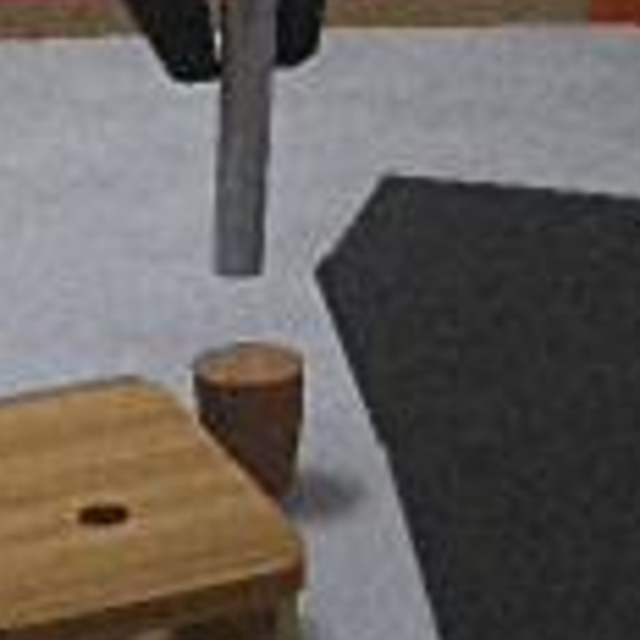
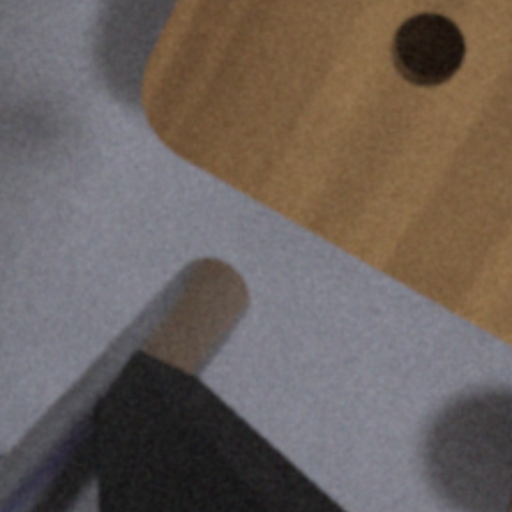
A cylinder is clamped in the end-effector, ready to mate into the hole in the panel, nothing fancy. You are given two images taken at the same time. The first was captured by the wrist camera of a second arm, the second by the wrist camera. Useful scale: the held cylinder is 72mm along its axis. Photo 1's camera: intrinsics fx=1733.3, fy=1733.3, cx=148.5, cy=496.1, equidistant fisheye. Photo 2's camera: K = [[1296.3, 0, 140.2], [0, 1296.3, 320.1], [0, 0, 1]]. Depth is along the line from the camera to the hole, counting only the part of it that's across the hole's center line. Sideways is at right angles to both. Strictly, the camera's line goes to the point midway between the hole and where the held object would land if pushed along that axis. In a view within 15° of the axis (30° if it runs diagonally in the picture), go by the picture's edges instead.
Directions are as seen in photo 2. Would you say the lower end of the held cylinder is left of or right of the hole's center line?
left
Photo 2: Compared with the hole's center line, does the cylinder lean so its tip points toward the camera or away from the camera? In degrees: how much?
4.1° toward
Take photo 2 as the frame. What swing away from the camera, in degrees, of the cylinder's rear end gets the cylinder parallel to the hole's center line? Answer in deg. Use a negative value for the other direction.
-4.1
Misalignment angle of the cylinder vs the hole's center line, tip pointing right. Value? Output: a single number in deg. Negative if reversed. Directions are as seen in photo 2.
+3.5
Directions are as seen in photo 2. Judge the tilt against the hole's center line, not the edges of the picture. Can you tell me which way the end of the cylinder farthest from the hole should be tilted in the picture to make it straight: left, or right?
Right
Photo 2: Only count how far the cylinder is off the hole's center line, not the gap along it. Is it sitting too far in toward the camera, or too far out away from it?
Too far out away from it
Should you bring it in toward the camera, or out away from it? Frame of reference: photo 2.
In toward the camera
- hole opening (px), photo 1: x=103, y=515
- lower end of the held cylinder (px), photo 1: x=237, y=270
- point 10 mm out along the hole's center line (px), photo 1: x=99, y=464
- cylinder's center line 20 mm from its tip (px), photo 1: x=242, y=156
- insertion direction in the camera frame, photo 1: [0.06, 0.90, 0.44]
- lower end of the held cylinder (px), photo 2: x=210, y=296
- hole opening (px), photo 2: x=427, y=50
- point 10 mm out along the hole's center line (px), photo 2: x=420, y=65
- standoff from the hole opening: 44 mm
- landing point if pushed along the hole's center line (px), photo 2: x=286, y=182
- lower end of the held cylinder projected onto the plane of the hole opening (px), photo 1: x=247, y=505
